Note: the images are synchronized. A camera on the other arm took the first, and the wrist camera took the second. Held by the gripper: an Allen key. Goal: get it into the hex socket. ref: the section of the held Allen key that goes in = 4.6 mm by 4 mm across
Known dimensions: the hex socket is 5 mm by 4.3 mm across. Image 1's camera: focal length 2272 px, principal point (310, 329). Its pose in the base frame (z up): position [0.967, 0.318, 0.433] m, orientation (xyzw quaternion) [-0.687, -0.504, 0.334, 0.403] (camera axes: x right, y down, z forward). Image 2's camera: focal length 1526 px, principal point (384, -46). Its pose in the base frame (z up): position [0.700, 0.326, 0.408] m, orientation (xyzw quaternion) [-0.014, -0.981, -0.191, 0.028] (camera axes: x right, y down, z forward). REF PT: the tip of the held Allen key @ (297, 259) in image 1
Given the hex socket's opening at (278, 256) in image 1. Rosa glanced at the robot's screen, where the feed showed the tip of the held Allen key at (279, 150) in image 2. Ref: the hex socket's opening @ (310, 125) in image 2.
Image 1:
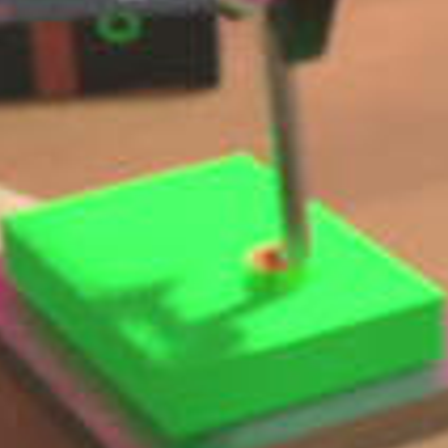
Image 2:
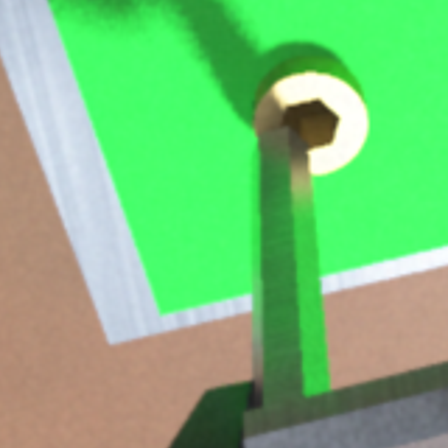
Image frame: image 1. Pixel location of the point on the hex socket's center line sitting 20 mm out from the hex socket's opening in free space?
(268, 116)
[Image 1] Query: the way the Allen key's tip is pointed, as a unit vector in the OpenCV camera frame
[0.09, 0.90, 0.44]
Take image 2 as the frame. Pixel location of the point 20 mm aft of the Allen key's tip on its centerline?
(286, 296)
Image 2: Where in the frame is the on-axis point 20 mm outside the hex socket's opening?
(315, 275)
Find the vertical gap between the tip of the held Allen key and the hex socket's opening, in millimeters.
0.2
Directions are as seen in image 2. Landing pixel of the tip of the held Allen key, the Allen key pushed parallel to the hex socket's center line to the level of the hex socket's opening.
(279, 149)
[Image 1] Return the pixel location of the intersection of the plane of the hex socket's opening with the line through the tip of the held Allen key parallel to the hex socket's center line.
(297, 261)
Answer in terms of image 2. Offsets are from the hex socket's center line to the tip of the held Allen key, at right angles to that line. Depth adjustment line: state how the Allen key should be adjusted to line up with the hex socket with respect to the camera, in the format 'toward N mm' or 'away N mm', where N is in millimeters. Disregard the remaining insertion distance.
toward 2.0 mm
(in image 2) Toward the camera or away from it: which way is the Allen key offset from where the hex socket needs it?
Away
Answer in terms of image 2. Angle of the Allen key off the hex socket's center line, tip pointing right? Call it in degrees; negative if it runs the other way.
-1
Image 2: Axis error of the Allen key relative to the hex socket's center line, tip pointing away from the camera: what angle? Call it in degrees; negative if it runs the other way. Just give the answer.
2
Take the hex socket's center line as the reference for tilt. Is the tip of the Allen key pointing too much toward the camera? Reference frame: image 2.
No
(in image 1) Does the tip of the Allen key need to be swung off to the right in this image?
No.
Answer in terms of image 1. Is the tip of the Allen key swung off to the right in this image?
Yes.
